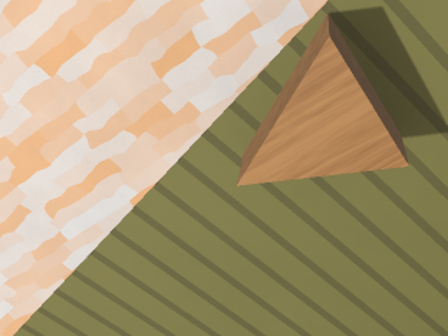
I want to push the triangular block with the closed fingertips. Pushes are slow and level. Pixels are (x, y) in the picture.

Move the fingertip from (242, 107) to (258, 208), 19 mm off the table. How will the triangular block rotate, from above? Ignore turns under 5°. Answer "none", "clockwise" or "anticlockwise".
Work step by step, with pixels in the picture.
In the picture, it goes mostly down.
The center of mass is at (323, 118).
The push's line passes left of the center of mass.
Pushing down, left of the center of mass, turns it counterclockwise.
Answer: anticlockwise
